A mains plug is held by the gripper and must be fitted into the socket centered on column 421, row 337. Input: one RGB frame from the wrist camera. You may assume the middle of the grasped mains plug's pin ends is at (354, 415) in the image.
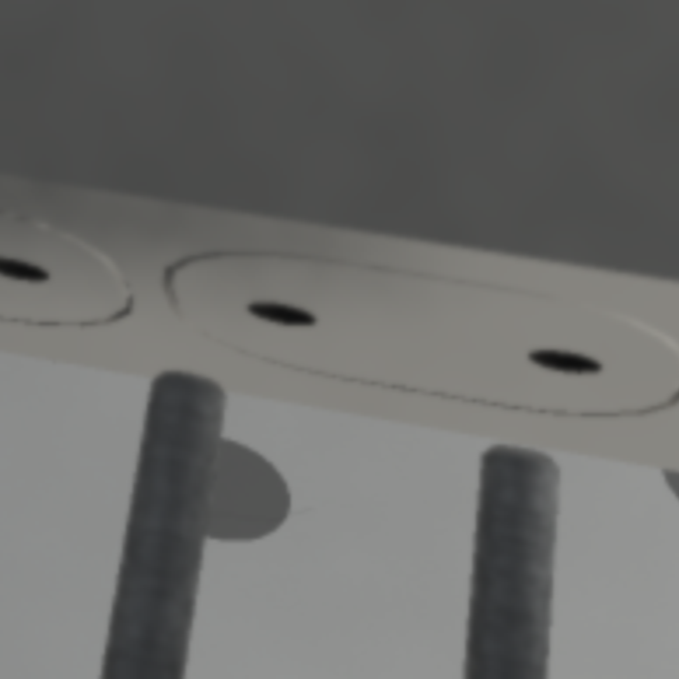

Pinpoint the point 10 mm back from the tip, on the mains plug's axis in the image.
(330, 617)
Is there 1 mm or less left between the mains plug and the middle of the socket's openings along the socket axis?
no
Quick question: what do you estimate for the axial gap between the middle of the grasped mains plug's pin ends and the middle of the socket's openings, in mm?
10.1
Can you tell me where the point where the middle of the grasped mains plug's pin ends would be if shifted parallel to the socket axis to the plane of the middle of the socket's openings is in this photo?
(372, 232)
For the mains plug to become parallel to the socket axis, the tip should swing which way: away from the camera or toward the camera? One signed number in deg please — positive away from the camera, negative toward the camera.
3
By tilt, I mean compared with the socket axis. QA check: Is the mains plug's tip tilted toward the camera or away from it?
The tip is tilted 3° toward the camera.
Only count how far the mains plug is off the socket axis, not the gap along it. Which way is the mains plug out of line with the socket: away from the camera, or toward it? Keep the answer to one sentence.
It is out of line toward the camera.
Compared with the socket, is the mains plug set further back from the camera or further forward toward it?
Further forward
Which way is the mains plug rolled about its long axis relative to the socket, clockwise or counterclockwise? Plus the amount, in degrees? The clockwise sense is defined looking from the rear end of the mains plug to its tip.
7° clockwise
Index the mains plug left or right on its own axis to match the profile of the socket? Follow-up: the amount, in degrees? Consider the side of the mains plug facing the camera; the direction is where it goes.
7° left
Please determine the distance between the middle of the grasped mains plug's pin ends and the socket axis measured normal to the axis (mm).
20.8
